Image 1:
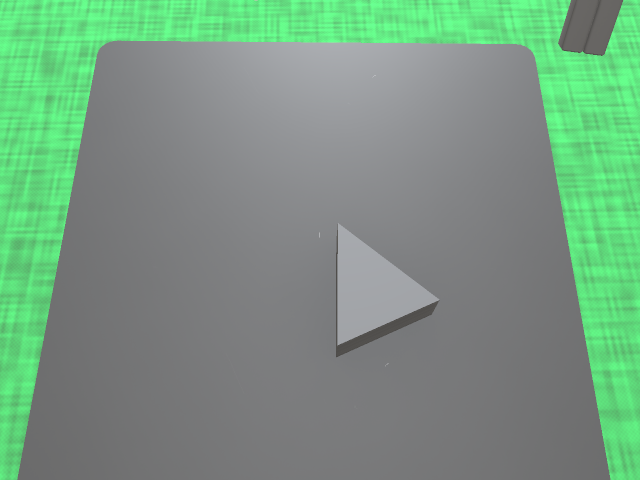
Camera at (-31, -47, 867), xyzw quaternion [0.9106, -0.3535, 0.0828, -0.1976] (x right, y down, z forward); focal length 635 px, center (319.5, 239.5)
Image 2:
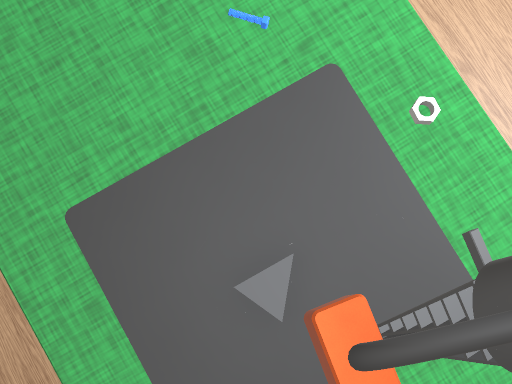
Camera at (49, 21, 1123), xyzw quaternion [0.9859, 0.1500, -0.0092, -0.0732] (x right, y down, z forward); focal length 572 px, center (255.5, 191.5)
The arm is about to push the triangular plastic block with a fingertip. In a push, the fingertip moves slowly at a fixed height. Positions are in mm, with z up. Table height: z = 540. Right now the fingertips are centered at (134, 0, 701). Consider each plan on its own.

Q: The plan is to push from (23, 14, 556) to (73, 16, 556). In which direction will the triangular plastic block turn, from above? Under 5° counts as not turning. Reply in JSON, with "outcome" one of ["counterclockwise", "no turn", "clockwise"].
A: {"outcome": "counterclockwise"}

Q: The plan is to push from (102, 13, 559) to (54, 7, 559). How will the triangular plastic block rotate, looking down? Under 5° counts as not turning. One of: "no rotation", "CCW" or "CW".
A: CW

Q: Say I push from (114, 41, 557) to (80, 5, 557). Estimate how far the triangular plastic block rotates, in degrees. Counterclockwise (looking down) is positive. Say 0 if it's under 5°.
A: -20

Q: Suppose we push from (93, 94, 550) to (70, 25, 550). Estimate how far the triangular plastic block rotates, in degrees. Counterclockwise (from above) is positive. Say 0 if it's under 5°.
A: 0

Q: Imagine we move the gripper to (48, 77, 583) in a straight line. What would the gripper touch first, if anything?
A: Nothing

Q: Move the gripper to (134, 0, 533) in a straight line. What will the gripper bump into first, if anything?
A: The table
